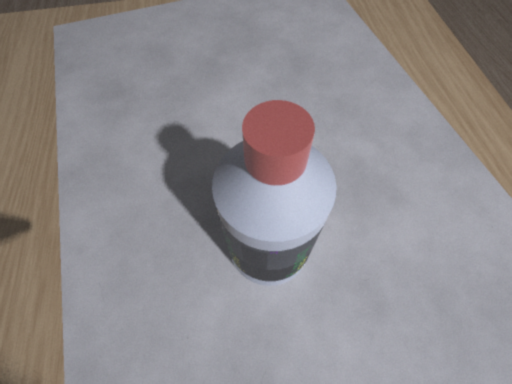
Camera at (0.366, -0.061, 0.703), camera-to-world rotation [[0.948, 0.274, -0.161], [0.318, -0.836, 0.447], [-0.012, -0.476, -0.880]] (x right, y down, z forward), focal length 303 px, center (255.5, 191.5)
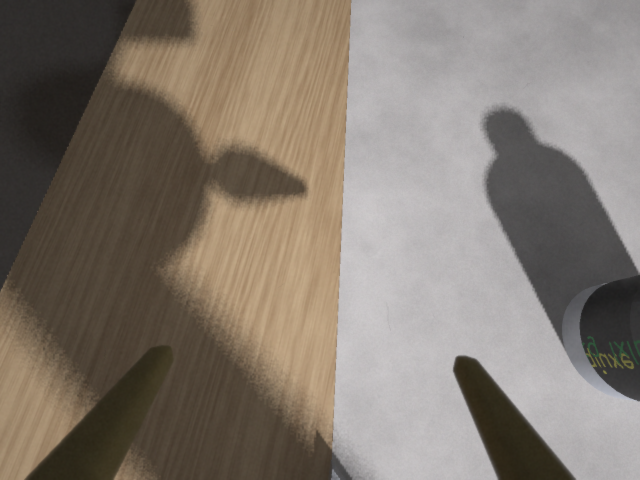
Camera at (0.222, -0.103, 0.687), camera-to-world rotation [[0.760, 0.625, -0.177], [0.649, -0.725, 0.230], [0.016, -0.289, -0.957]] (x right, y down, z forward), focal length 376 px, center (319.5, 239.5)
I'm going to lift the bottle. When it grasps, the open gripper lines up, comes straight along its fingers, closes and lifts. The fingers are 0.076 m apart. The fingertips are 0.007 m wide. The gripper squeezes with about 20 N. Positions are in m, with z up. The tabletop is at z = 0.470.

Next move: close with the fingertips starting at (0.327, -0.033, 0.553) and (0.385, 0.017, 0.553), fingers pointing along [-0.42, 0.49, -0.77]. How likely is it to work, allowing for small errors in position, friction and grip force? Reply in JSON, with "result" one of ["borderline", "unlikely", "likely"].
{"result": "unlikely"}
